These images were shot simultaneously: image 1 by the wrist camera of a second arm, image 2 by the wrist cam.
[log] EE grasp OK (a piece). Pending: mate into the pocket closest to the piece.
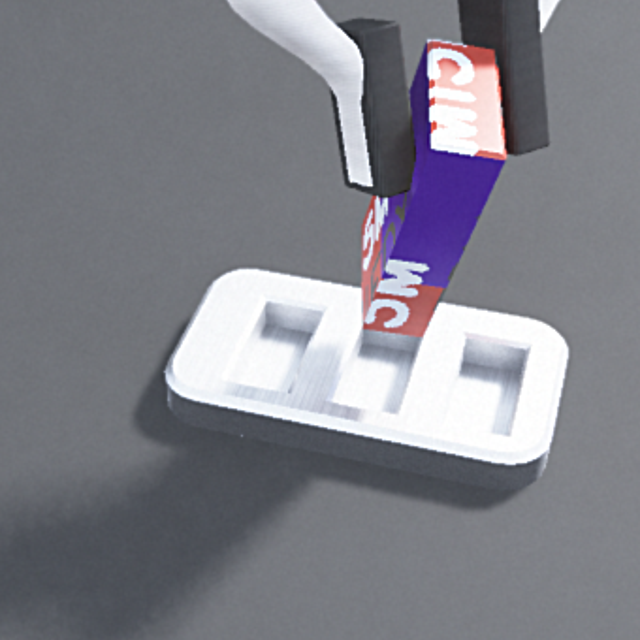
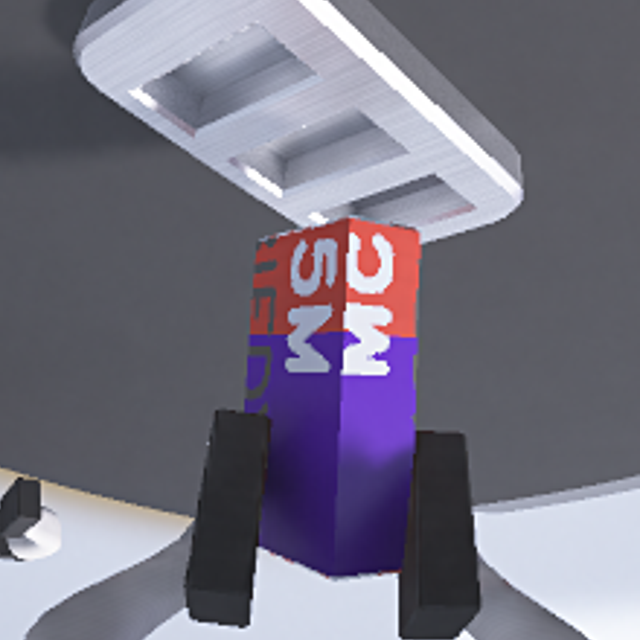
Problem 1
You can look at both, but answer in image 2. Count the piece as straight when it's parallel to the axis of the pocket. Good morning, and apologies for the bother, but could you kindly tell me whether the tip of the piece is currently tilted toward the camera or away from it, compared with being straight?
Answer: Toward
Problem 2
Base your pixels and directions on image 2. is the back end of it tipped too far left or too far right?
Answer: right
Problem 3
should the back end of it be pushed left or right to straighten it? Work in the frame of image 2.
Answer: left
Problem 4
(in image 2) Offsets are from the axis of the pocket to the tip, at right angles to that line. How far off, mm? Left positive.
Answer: -5 mm
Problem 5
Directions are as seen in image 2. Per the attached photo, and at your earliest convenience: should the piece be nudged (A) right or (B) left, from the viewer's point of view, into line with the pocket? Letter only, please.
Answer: B
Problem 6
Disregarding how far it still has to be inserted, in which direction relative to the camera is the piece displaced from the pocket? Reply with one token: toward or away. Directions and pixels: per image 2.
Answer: toward
